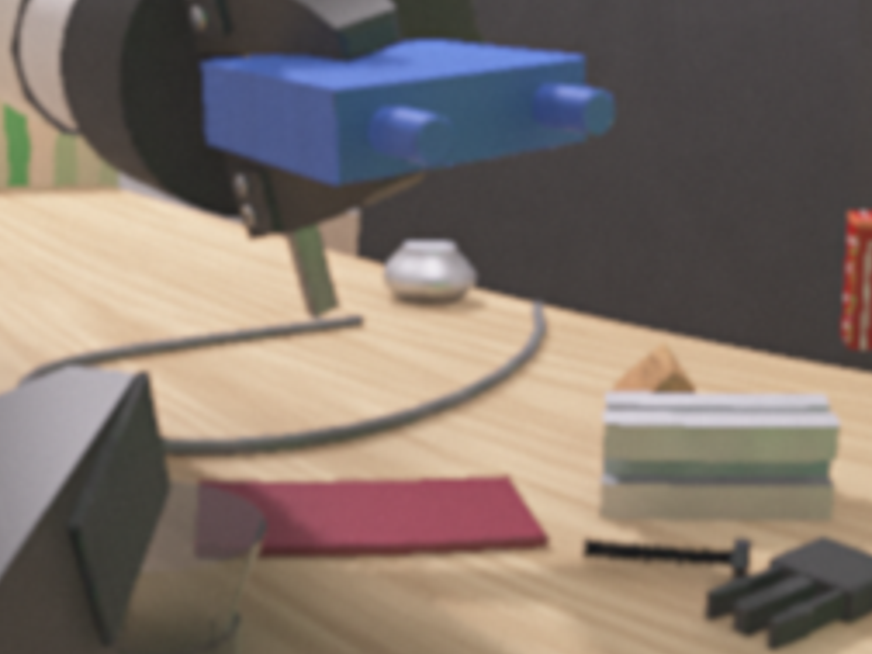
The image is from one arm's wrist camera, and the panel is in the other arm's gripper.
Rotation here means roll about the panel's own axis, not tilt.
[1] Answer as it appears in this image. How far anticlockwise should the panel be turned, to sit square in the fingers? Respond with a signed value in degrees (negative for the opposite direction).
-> +12

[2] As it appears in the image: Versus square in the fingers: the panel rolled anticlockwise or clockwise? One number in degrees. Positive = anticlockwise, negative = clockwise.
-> -12

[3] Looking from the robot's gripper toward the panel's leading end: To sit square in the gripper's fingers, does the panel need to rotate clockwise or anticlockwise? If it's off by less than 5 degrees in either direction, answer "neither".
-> clockwise

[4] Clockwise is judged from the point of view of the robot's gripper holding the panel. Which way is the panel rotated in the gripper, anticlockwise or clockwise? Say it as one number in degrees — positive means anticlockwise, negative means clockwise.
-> +12
